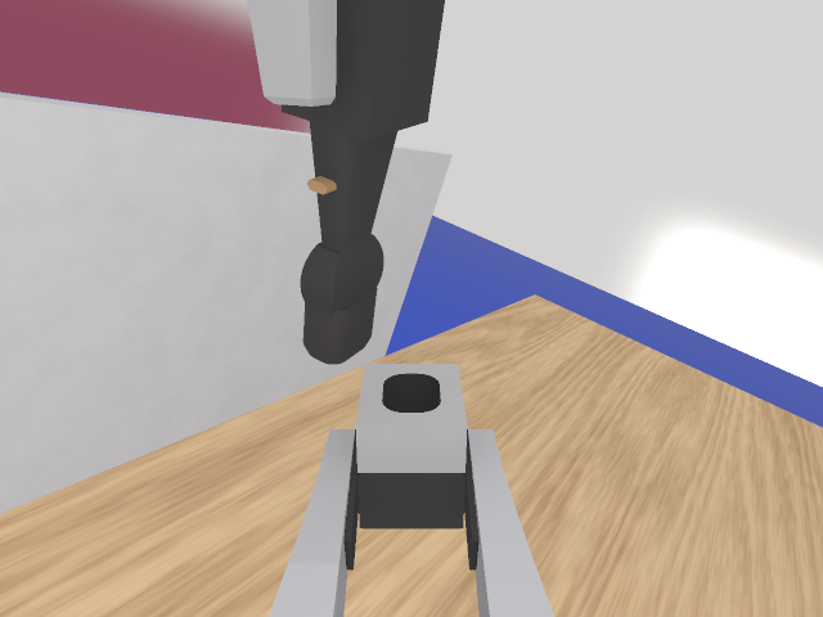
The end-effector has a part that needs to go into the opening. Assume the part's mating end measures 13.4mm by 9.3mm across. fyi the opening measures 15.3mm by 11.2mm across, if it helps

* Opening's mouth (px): (411, 392)
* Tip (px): (337, 346)
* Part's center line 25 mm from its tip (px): (347, 225)
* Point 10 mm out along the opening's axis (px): (411, 345)
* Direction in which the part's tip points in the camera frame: [-0.13, 0.85, 0.51]
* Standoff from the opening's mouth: 10.2 mm
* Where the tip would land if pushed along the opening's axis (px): (339, 394)
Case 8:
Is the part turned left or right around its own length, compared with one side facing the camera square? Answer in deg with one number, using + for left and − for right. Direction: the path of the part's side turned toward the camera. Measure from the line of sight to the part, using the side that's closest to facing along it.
35
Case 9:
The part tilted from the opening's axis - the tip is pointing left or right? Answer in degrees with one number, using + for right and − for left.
-7
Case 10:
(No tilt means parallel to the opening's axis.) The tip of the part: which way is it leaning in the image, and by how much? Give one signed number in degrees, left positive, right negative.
7°
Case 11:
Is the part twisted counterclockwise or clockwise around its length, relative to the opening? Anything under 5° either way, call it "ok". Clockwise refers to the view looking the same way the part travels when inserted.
Clockwise
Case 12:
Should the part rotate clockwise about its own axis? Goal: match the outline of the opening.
No
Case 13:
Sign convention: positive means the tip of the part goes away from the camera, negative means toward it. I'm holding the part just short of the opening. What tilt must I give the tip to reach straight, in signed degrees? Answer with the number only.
-9
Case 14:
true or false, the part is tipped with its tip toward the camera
false
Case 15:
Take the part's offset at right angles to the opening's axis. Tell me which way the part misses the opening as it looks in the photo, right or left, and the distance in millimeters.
Left, 14.0 millimeters
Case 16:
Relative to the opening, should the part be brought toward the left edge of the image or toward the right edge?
It should be brought toward the right edge.
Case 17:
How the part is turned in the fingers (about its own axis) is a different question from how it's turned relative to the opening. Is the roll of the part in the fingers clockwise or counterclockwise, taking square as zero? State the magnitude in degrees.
0°
